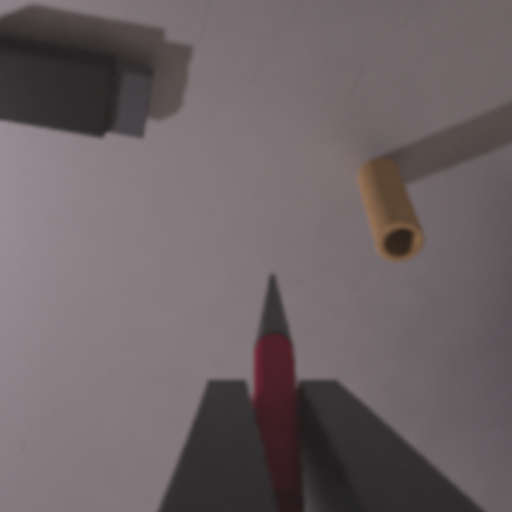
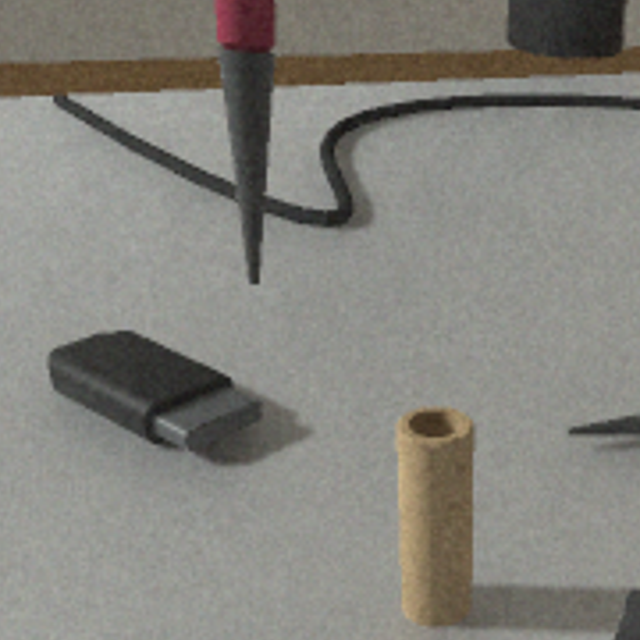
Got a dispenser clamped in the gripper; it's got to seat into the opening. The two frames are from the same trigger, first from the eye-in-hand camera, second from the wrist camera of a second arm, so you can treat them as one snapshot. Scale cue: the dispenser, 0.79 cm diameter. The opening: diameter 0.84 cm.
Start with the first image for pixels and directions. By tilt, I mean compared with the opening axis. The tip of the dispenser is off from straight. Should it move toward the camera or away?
toward

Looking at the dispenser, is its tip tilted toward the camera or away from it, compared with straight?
away

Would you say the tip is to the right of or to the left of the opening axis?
left

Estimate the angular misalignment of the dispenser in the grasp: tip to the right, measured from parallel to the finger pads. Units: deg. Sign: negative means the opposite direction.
4.2
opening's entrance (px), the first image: x=400, y=242
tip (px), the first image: x=272, y=276
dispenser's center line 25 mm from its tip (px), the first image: x=273, y=327
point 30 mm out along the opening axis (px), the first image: x=424, y=314
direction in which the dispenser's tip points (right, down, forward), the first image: [0.07, -0.42, 0.90]
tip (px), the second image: x=253, y=283
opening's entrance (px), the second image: x=435, y=423
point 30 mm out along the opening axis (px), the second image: x=434, y=236
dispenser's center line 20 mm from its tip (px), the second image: x=249, y=150
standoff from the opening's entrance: 15.5 mm
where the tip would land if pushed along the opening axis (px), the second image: x=263, y=373
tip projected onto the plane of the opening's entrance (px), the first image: x=269, y=241

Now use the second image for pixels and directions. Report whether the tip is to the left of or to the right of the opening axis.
left

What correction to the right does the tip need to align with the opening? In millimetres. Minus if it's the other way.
26.0
